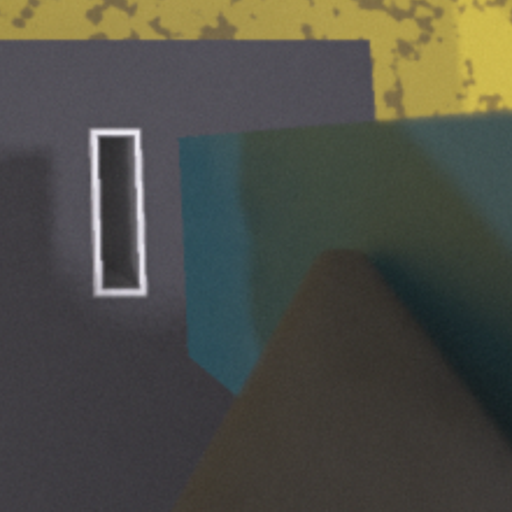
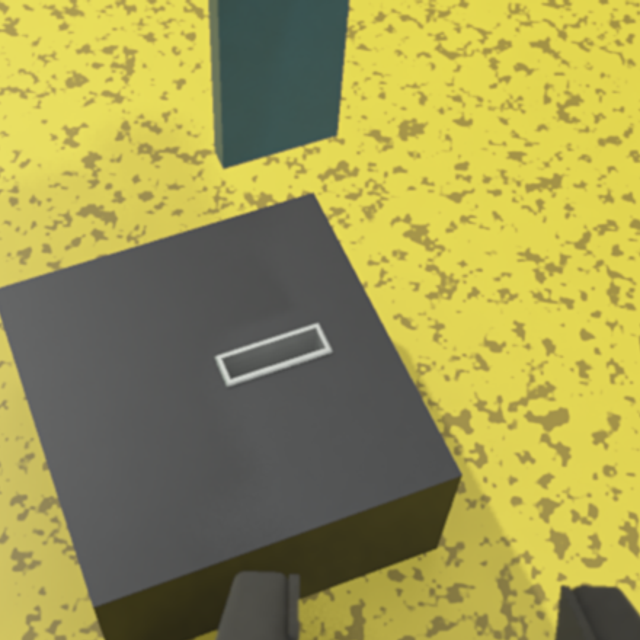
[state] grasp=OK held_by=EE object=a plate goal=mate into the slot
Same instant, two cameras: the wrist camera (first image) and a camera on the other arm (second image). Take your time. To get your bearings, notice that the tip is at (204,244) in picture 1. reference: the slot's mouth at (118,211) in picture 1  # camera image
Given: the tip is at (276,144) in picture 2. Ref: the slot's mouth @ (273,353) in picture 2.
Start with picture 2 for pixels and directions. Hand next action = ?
It's lined up and straight, so guide it straight in.
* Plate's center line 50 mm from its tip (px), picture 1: (339,290)
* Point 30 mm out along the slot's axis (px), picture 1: (144,220)
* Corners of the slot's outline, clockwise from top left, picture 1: (97,135), (134,135), (140,289), (101,289)
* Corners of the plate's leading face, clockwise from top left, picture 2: (214,152), (328,119), (337,136), (223,170)
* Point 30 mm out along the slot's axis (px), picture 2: (275,280)
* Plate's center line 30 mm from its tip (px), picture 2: (279,19)
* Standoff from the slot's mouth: 74 mm
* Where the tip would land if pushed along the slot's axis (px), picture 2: (271,353)
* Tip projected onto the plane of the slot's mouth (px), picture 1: (118,213)

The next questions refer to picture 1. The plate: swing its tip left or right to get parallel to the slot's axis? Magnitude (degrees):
0°
